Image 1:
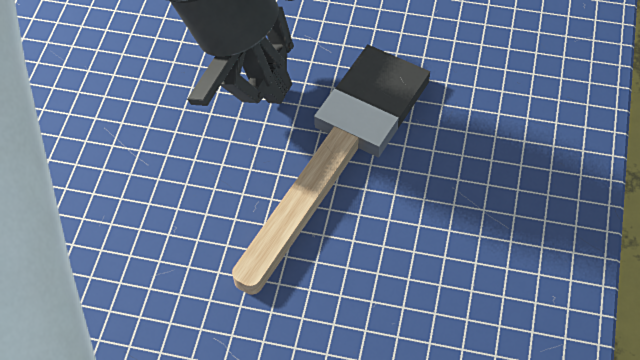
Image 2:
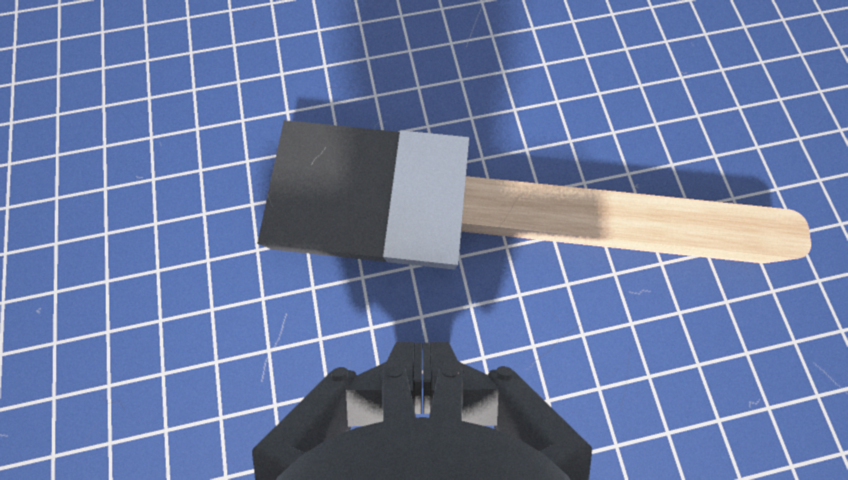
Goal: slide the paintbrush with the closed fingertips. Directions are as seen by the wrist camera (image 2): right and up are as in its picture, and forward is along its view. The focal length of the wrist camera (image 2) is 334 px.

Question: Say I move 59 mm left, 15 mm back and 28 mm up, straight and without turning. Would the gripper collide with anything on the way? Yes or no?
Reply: No

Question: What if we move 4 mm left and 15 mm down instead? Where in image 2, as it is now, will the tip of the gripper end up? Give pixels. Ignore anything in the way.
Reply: (410, 400)

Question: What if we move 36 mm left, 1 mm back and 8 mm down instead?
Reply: (316, 382)

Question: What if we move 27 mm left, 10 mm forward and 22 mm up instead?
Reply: (352, 288)

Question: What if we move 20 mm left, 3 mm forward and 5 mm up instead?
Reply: (364, 339)
